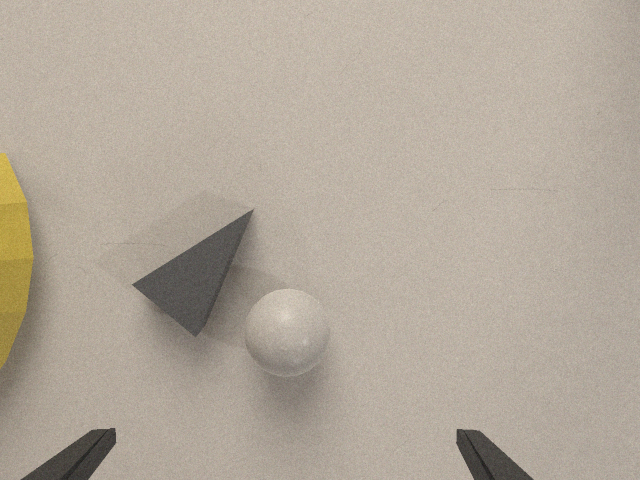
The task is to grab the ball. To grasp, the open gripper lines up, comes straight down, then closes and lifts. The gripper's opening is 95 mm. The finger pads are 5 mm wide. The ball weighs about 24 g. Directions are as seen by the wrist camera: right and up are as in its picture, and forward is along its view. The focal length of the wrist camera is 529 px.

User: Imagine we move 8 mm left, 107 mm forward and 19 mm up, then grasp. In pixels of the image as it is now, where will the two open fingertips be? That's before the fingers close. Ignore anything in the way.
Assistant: [184, 313] and [382, 313]

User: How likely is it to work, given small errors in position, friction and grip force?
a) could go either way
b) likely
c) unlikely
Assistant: a
